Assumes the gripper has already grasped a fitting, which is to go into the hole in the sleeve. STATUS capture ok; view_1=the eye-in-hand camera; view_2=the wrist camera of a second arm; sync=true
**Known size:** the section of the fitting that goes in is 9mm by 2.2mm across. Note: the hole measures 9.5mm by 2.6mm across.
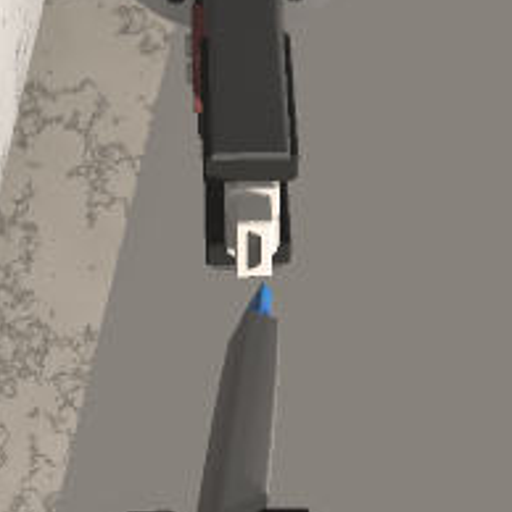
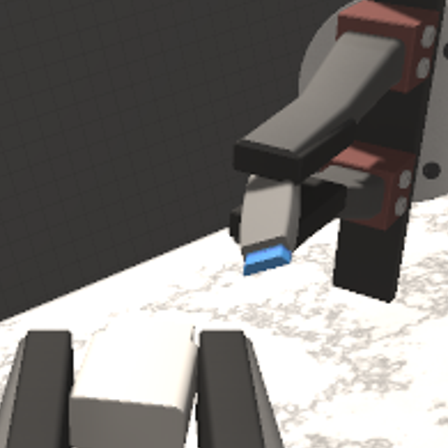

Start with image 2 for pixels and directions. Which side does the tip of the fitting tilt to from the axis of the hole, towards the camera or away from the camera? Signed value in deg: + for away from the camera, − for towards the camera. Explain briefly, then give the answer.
Tip at [264, 265]
50 mm back along its center line: [273, 189]
If it were straight, that would be at [277, 160]
The difference has a component of 28.5 px away from the camera
At about 4.14 px/mm, that's 28.5 / 4.14 = 6.9 mm
Its rear end leans asin(6.9 / 50) = 8° that way, so its tip points towards the camera
Final answer: -8

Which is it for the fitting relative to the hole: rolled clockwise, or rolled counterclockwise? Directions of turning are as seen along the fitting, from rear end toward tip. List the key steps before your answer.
Across its tip, its midline runs from [243, 271] to [286, 259]
Matched to the hole, that would run from [242, 263] to [287, 267]
So it's rolled about 21° clockwise
Final answer: Clockwise

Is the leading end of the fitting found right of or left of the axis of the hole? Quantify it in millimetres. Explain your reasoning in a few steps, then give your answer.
Tip at [264, 265], hole at [152, 336]
Gap along the axis ≈ 28.1 mm
Pushed straight in, it lands at [254, 350]
Its miss has a component of 102.7 px right
Scale that way ≈ 6.36 px/mm
Offset = 102.7 / 6.36 = 16.1 mm
Final answer: Right, 16.1 mm
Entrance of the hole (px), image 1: [254, 250]
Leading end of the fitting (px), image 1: [257, 302]
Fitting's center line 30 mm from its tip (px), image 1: [237, 463]
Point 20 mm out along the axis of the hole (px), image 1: [259, 334]
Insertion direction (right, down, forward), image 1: [-0.03, -0.81, 0.59]
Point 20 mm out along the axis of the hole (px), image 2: [170, 275]
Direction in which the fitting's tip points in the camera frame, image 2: [-0.16, 0.41, -0.90]
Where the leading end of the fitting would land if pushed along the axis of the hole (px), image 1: [250, 180]

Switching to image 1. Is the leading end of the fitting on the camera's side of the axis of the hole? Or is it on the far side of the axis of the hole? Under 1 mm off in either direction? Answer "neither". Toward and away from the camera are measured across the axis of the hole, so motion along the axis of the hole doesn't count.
Camera's side
